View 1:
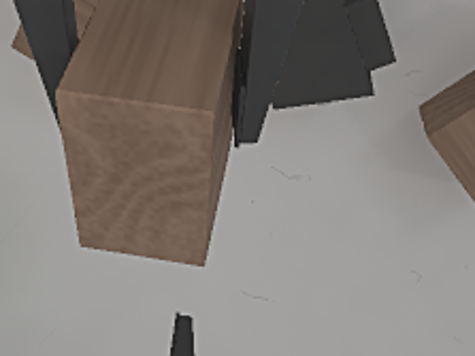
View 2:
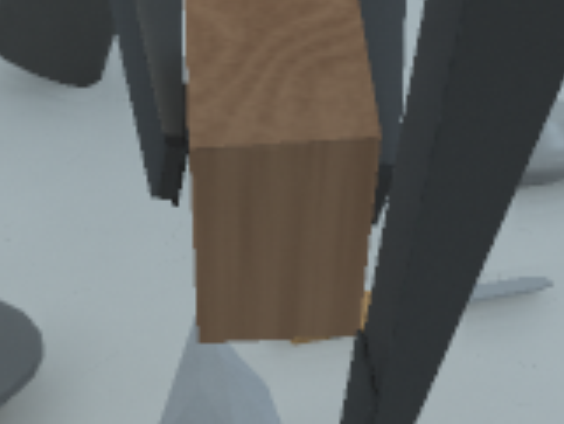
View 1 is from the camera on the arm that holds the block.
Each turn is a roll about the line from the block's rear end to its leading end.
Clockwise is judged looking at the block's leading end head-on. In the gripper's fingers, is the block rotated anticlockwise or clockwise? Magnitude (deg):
13 degrees anticlockwise
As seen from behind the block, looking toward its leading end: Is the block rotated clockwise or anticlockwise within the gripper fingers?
clockwise
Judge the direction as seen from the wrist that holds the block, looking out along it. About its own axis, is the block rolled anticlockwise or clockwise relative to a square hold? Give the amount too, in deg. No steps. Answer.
13 degrees clockwise
